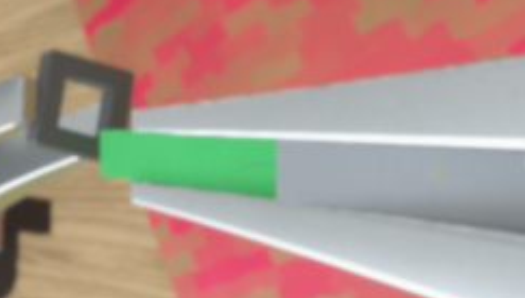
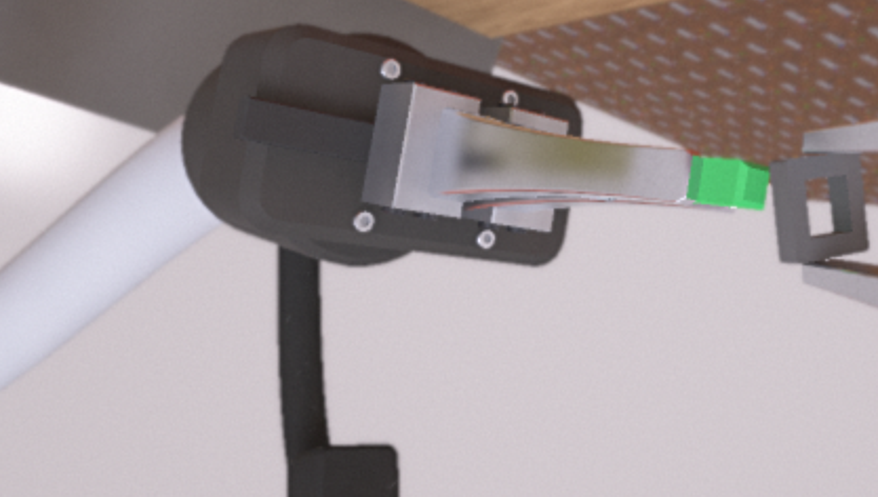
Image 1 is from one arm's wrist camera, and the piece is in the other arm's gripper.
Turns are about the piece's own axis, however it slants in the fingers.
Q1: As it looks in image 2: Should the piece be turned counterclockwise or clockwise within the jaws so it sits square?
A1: clockwise
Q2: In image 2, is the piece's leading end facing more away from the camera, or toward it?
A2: away
